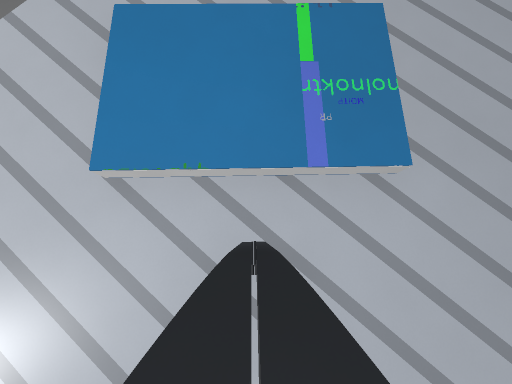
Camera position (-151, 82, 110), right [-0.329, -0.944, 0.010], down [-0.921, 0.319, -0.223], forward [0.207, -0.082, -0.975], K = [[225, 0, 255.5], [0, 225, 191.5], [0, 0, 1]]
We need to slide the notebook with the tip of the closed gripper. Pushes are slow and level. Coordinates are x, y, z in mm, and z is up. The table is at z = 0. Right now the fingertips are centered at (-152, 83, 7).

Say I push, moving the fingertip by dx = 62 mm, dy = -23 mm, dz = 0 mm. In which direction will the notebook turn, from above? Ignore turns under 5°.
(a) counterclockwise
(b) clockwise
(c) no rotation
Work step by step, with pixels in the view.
The push goes from (253, 245) to (255, 114).
In the view, it goes mostly up.
The center of mass is at (251, 86).
The push's line passes through the center of mass.
Pushing up, through the center of mass, slides it with almost no turn.
Answer: c
